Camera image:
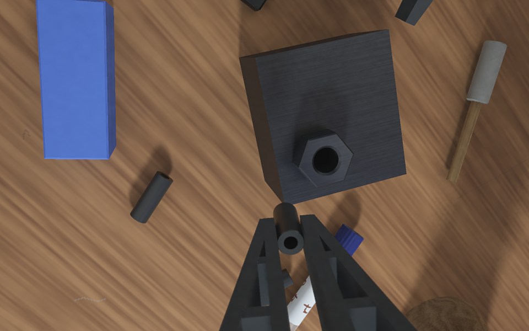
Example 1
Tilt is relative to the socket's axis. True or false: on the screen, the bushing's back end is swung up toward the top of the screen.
False

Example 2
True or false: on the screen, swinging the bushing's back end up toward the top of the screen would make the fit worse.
False

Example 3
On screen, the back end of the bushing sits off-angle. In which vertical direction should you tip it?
Up

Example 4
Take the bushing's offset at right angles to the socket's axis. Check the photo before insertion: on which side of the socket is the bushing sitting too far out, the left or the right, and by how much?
The left, 16 mm

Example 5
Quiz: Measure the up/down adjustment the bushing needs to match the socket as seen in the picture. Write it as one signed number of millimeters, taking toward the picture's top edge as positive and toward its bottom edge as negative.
+13 mm

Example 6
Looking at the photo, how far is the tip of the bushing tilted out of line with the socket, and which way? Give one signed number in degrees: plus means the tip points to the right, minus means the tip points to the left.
9.8°
